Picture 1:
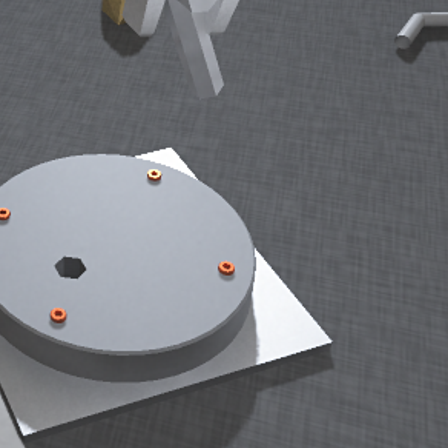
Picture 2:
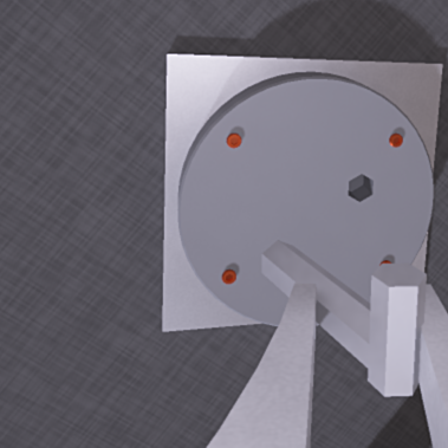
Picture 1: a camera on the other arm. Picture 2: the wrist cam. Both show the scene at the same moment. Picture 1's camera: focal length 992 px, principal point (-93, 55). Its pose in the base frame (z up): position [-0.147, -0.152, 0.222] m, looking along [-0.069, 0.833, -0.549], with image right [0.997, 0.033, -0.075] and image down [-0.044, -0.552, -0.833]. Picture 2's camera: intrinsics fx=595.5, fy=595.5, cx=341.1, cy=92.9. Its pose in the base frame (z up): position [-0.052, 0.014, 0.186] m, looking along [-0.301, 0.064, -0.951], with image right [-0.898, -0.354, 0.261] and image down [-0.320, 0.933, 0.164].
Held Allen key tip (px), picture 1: (207, 89)
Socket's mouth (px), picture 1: (70, 267)
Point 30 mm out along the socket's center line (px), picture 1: (72, 187)
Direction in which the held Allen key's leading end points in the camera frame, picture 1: [0.39, 0.72, 0.58]
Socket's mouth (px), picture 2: (360, 188)
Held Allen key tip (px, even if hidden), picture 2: (276, 258)
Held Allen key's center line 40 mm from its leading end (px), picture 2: (398, 358)
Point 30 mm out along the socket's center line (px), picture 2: (393, 223)
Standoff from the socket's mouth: 55.0 mm
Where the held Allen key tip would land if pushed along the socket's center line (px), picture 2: (247, 179)
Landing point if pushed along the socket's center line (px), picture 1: (190, 244)
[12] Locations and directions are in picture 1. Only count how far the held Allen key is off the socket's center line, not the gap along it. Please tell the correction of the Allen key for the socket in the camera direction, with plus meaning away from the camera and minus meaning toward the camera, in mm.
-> -14.2 mm
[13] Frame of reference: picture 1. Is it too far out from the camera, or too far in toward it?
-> Too far out from the camera, 14.2 mm.
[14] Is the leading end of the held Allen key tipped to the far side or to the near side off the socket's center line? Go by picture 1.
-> Far side
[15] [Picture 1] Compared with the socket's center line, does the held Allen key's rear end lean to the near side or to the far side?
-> Near side
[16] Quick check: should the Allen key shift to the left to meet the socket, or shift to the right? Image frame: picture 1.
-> It should shift to the left.
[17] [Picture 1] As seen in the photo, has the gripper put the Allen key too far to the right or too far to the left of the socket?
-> It has put it too far to the right.
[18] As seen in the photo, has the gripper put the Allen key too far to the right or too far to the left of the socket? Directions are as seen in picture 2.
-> It has put it too far to the left.
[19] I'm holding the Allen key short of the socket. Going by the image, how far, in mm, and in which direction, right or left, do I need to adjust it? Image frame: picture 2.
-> 35.3 mm, right
